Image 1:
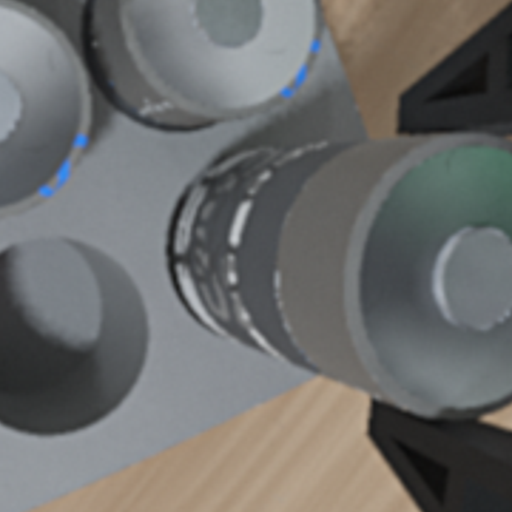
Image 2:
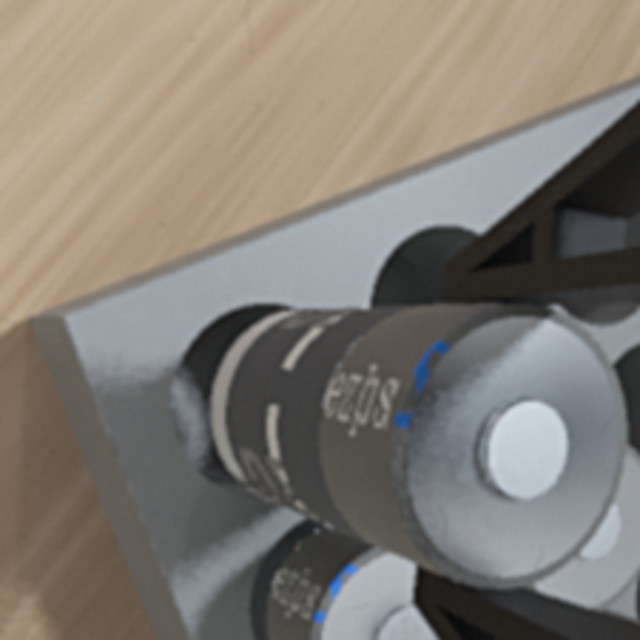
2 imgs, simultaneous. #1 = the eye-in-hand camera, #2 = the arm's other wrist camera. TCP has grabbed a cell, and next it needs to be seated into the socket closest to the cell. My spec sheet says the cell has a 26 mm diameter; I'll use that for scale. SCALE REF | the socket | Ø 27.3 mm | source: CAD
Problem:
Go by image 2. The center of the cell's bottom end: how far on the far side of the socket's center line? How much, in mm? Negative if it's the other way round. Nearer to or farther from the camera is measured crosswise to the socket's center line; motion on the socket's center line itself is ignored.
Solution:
2.1
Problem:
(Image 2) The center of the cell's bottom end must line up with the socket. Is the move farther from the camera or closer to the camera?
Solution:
Closer
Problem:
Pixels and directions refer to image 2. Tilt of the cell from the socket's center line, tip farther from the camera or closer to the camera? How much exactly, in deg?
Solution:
0°
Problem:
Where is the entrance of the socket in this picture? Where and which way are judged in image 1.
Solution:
[258, 246]
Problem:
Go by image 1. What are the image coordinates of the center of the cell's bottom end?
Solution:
[268, 247]
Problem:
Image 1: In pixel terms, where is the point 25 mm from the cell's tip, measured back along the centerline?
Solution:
[352, 260]
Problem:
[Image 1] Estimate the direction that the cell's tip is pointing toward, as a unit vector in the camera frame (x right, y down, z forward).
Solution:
[-0.18, 0.06, 0.98]
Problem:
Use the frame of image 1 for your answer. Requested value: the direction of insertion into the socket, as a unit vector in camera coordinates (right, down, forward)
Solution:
[-0.18, 0.06, 0.98]
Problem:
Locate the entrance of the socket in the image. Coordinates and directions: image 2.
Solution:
[265, 400]
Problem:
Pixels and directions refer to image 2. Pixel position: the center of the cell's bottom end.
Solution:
[304, 407]
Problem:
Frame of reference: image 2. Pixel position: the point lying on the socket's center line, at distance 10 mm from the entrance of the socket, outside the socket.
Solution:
[293, 405]
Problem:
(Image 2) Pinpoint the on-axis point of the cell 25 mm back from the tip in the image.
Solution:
[392, 424]
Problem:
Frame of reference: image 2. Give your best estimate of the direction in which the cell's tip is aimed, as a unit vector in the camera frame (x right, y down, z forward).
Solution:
[-0.21, 0.03, 0.98]
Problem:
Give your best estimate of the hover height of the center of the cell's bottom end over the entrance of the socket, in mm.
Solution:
8.9
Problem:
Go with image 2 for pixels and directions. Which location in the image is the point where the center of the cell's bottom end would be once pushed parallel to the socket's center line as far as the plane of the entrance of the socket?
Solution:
[279, 402]
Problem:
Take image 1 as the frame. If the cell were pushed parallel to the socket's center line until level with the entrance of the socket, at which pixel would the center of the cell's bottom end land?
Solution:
[244, 244]
